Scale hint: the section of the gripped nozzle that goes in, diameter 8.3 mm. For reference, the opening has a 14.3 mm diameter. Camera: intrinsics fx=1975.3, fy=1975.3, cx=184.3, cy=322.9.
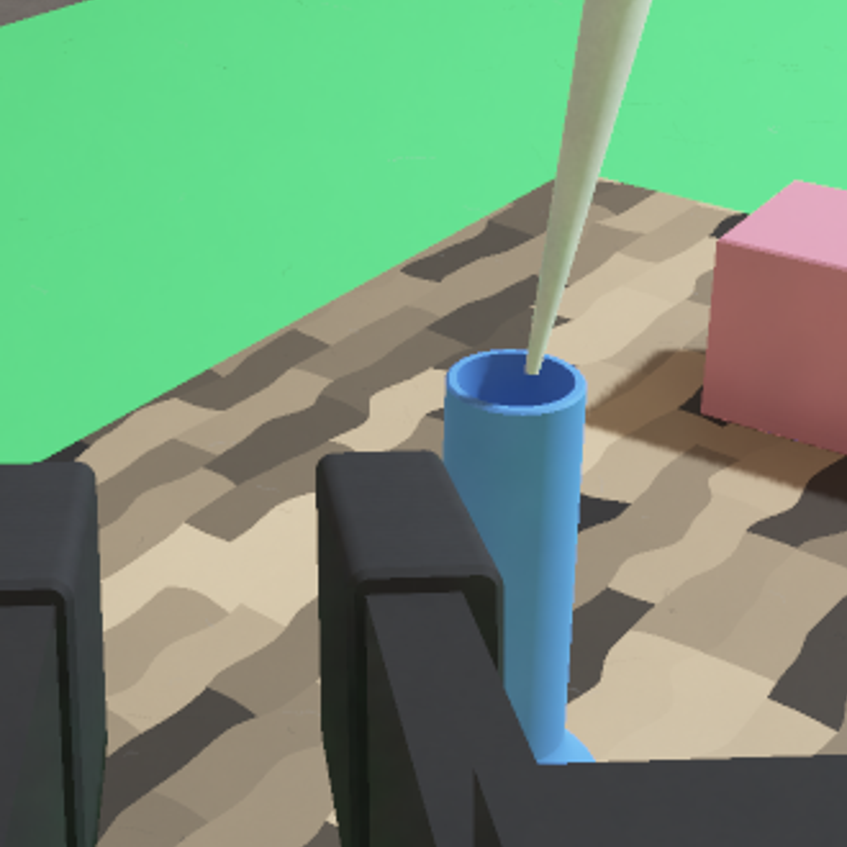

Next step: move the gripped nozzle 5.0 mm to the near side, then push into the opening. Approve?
Not yet. That move goes the wrong way. Swing the gripped nozzle's tail end 10 degrees left and 17 degrees to the near side, pivoting on its tip. Shift the gripped nozzle 5.0 mm to the far side. Then guide it straight in.
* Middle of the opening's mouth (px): [515, 379]
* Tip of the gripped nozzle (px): [531, 373]
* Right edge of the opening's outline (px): [575, 382]
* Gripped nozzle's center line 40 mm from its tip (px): [608, 37]
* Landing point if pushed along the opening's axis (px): [529, 399]
